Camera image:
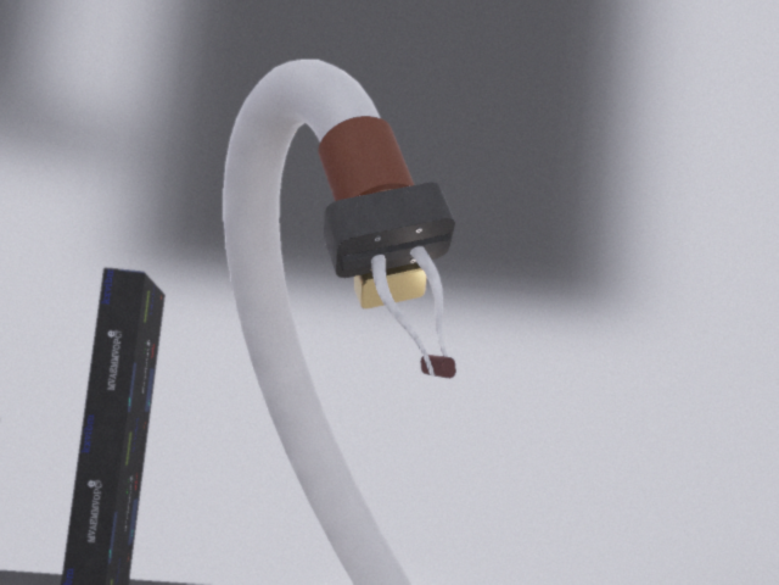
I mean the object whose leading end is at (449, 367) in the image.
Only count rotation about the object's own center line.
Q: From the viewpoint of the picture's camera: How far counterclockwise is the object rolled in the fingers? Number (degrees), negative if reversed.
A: -7
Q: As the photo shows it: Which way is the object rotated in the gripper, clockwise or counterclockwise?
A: clockwise
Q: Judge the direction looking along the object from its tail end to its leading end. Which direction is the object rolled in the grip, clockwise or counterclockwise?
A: counterclockwise
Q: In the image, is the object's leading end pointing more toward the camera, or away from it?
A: toward
